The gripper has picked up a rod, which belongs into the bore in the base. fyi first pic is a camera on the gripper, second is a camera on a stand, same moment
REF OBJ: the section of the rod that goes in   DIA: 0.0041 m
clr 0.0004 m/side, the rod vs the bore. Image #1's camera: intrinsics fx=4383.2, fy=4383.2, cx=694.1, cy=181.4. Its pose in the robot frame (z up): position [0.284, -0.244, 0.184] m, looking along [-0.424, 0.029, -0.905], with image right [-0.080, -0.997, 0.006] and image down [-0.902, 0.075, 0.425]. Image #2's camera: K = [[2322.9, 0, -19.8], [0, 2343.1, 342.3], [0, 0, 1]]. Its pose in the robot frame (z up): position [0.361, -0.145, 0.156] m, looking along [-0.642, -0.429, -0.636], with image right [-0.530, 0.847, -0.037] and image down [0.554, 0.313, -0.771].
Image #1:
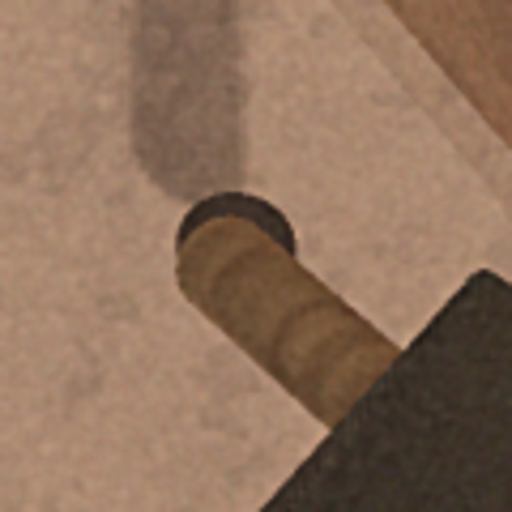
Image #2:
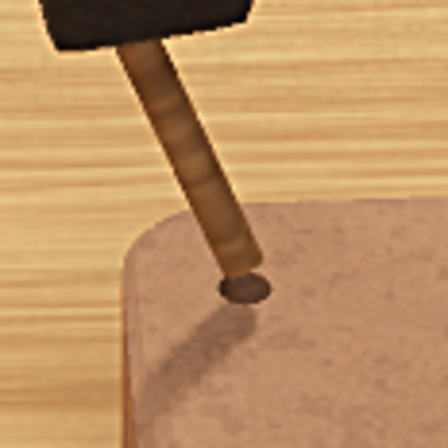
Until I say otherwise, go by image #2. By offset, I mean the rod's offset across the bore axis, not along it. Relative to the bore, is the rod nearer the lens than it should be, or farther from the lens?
Nearer

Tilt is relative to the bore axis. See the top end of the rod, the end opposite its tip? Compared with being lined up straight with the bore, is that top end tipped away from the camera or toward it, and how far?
Away from the camera, 12 degrees.

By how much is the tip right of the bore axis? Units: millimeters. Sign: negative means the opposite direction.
0

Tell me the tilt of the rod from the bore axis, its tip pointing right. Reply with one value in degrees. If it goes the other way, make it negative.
26

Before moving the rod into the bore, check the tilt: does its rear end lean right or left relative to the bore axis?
Left

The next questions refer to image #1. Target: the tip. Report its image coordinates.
(223, 264)

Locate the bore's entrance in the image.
(235, 246)

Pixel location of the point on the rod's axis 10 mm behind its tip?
(322, 351)

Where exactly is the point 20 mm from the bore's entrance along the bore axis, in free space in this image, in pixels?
(188, 482)

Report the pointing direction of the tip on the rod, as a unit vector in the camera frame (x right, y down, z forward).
[-0.47, -0.32, 0.82]

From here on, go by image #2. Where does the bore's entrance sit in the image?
(244, 288)

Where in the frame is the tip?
(243, 265)

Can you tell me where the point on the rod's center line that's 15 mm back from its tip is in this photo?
(177, 126)

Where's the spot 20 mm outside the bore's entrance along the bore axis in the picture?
(252, 108)

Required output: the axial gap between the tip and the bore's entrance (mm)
3 mm

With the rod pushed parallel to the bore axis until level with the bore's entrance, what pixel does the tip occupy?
(242, 293)

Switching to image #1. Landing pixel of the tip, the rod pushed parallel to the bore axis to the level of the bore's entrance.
(230, 229)

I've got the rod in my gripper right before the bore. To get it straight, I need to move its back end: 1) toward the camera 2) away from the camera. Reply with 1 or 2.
2

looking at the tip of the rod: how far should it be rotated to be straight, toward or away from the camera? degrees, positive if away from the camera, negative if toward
-10°
